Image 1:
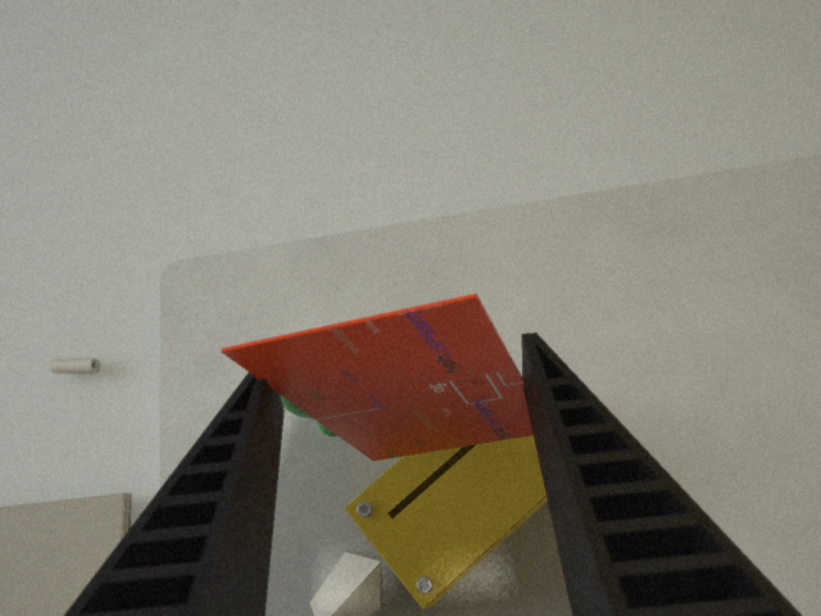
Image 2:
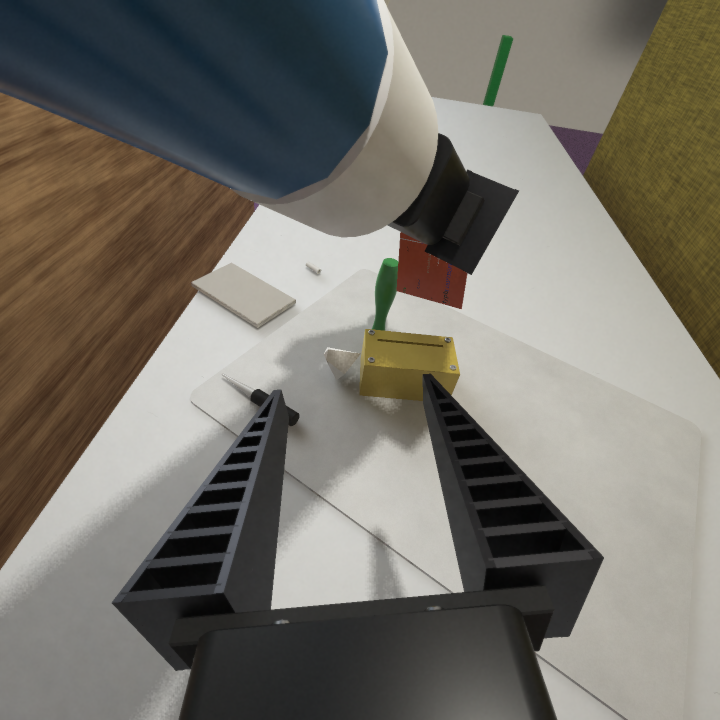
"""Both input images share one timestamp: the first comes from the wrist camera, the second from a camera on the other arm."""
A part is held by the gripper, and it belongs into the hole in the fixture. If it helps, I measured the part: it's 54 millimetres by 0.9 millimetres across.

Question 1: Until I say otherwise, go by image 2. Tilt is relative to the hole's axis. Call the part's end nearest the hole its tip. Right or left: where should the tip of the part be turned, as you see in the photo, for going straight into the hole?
left
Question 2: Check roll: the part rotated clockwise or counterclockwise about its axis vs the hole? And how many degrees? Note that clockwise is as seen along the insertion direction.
Clockwise, 35 deg
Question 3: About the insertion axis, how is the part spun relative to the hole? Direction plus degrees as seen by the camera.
CW 35°
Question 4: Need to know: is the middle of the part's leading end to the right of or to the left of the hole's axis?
Right
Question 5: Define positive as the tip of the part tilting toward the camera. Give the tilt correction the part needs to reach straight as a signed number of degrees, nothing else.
-11
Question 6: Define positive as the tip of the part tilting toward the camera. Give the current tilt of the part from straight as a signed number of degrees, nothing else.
11
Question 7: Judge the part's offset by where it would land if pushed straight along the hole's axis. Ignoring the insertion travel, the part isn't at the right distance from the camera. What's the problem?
It's too close to the camera.
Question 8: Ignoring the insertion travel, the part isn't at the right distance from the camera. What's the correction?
Move it farther from the camera.
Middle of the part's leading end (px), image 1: [459, 446]
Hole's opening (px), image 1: [449, 463]
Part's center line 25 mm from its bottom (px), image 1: [434, 419]
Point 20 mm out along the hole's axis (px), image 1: [445, 454]
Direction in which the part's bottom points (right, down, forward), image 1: [0.32, 0.44, 0.84]
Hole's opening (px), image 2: [410, 343]
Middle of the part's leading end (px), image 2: [427, 299]
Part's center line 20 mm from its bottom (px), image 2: [430, 274]
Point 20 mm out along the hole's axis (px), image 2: [415, 325]
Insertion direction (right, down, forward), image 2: [-0.11, 0.70, 0.71]
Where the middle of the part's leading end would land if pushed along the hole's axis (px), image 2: [414, 348]
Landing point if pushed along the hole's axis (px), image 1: [465, 471]
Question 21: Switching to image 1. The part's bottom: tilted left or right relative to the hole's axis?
Right
